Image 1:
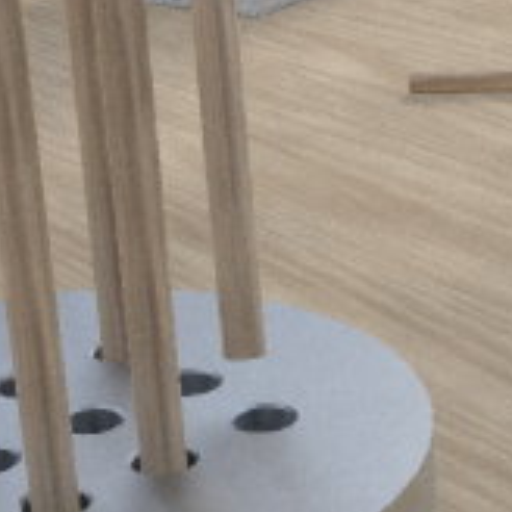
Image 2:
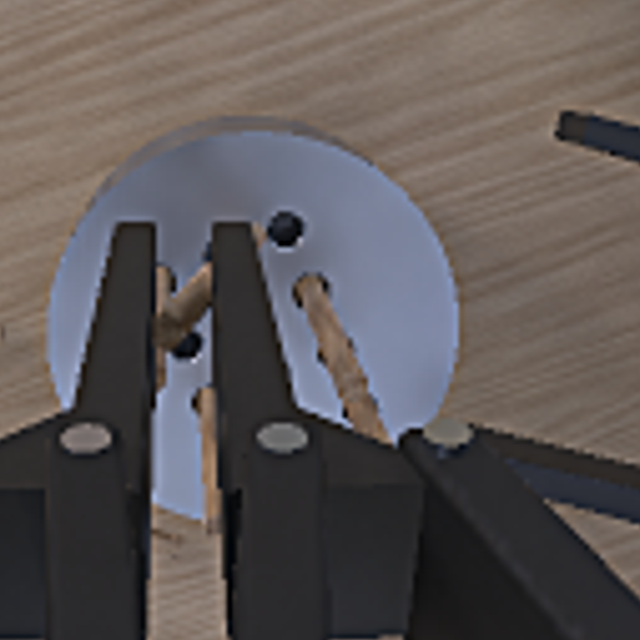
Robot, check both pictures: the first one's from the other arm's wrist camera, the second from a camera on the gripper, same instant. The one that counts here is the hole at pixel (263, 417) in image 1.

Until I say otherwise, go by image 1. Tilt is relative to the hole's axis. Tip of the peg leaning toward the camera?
Yes
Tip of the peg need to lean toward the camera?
No
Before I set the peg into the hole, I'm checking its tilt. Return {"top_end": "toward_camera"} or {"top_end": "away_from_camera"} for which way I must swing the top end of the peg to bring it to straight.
{"top_end": "toward_camera"}
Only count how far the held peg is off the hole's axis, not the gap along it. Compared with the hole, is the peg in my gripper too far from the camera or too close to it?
It's too far from the camera.
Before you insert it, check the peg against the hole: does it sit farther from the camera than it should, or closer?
Farther
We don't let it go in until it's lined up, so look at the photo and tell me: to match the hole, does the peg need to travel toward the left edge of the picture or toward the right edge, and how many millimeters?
Toward the right edge, 1.5 mm
